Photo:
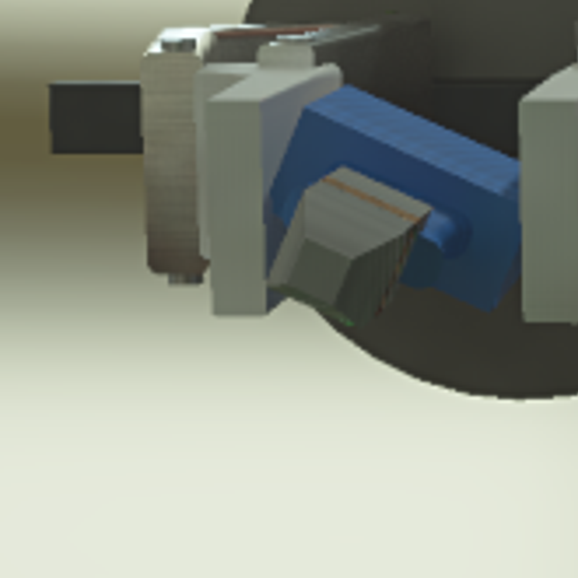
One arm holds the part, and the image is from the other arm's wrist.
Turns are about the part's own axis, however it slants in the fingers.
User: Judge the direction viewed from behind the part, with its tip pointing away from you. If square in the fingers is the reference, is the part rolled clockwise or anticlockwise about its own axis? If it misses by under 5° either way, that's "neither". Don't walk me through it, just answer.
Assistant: anticlockwise
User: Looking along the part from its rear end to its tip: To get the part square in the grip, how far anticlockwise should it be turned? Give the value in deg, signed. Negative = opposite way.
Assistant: -24
